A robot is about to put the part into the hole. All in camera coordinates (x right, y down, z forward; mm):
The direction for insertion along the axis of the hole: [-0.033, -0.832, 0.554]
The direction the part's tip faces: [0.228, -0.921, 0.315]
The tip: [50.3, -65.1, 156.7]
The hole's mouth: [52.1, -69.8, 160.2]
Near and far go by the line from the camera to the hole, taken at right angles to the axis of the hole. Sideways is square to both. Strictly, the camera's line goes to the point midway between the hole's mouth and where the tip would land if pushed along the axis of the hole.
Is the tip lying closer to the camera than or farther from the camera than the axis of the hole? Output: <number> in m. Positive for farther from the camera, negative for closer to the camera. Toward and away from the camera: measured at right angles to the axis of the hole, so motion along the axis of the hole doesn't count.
-0.0013

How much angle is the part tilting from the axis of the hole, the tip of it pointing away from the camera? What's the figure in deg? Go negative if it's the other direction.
-5

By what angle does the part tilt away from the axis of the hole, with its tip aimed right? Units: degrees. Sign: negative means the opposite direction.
+20

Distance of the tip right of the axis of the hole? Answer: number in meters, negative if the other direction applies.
-0.0015
